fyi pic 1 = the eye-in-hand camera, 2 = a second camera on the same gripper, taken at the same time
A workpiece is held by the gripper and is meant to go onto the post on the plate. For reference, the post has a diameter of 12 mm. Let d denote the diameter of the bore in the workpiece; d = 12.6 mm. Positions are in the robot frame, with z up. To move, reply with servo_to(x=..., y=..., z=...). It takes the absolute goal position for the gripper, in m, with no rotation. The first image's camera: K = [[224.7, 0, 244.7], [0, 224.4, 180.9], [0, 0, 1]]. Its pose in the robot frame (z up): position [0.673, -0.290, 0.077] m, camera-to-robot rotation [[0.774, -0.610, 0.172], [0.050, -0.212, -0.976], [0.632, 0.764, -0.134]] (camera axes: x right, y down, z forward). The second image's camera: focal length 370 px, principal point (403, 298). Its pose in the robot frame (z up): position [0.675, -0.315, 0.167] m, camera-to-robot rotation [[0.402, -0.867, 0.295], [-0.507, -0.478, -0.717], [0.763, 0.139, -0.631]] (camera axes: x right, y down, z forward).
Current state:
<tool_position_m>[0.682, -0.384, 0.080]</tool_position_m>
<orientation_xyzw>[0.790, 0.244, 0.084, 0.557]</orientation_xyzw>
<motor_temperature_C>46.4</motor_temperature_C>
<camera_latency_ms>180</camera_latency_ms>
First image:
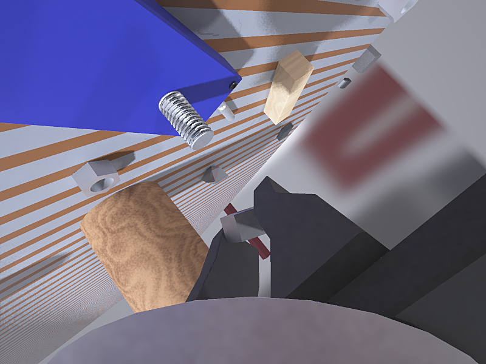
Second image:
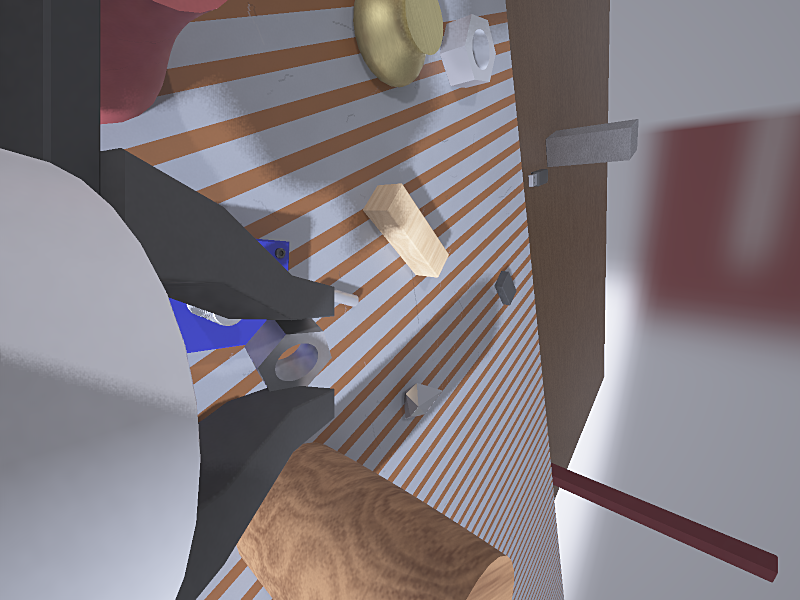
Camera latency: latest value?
180 ms
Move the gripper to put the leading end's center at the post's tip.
servo_to(x=0.686, y=-0.382, z=0.047)
